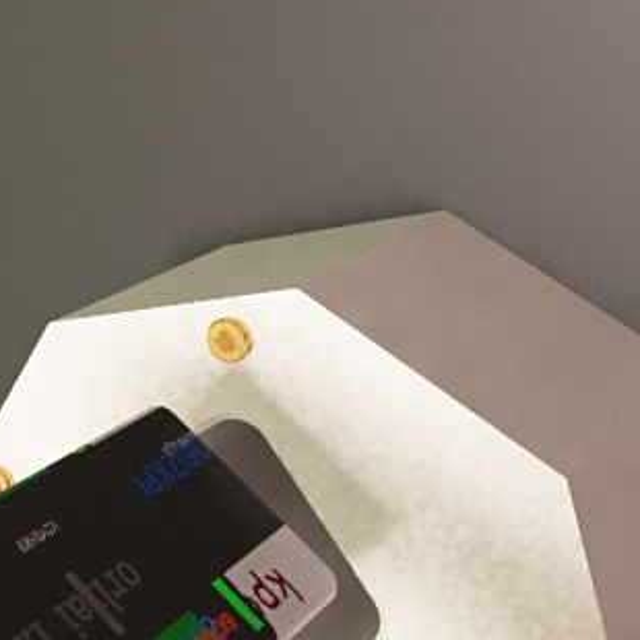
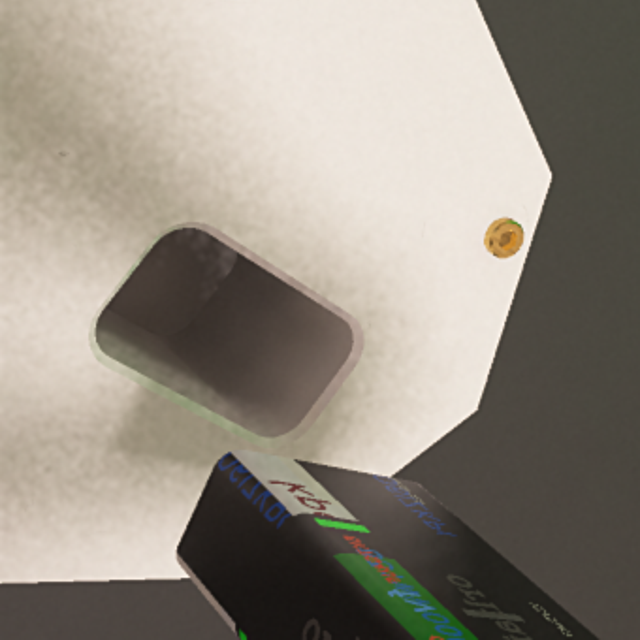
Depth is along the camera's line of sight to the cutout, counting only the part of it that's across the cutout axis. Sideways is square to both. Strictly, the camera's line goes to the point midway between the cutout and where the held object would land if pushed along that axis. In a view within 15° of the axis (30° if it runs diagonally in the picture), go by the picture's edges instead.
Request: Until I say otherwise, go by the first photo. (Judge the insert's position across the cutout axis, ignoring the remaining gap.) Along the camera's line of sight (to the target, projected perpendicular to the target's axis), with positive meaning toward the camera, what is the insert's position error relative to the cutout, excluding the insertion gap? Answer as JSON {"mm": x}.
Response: {"mm": 12}
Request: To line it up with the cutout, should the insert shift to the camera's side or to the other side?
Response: the other side
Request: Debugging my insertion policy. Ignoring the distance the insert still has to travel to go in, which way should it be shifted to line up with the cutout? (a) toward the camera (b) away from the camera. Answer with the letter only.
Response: b
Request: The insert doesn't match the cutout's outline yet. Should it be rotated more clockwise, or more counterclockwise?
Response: It should be rotated more clockwise.
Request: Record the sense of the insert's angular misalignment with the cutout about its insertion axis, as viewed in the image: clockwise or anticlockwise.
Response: anticlockwise
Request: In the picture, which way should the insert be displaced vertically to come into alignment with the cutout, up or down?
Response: Down
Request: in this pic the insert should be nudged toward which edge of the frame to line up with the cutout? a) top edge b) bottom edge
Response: b
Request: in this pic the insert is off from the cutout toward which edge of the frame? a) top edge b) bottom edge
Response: a
